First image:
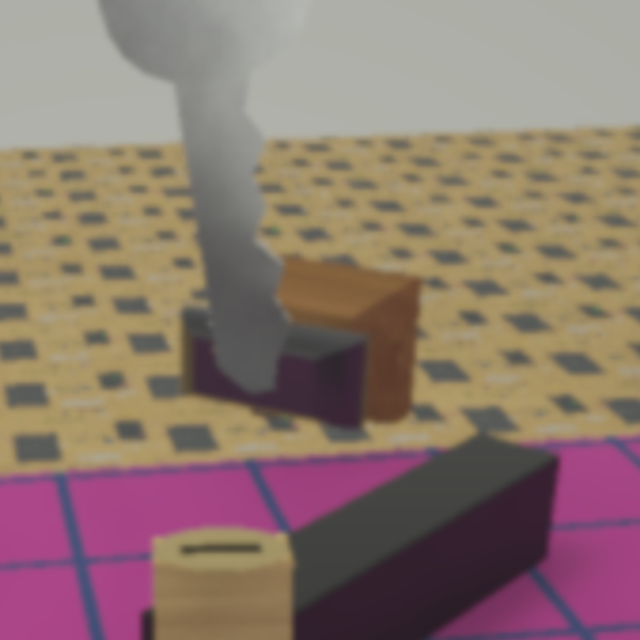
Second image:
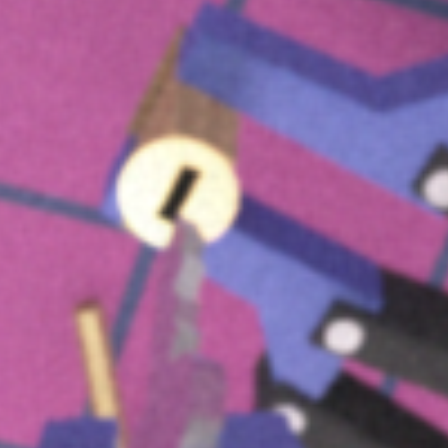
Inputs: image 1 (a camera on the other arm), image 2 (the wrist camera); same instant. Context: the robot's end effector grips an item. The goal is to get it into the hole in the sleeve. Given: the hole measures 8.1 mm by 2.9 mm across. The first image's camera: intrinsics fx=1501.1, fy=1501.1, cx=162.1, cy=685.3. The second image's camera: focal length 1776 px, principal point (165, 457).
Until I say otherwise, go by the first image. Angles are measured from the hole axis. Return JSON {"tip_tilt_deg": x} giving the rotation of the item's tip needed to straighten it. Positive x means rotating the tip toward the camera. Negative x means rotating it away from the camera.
{"tip_tilt_deg": 5}

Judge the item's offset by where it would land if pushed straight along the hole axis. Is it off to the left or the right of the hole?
right

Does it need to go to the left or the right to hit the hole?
left

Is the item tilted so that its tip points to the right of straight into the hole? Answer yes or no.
yes
